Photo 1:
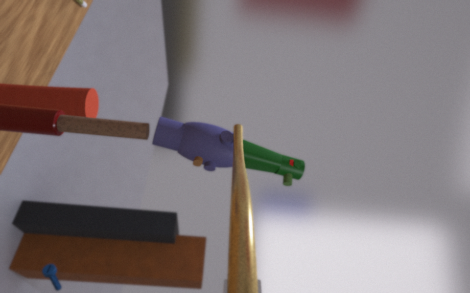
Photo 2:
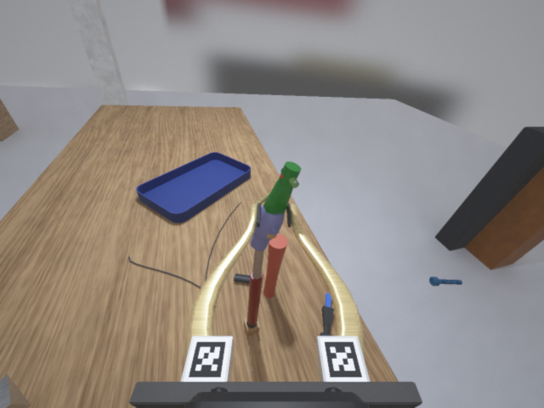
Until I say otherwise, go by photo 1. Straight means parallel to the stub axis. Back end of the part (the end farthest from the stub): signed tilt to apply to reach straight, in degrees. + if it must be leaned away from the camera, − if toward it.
-7.2°
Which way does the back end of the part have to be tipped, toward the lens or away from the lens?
Toward the lens
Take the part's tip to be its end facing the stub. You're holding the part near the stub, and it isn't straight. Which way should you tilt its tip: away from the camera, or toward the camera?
away
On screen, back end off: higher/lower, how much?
Lower, 10.2°
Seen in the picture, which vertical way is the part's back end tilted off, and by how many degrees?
Down, 10.2°
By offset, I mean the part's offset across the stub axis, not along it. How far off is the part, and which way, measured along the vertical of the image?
1 mm toward the top
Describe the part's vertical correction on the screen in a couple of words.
Move it down
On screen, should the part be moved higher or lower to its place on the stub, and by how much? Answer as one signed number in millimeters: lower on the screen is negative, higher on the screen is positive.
-1 mm
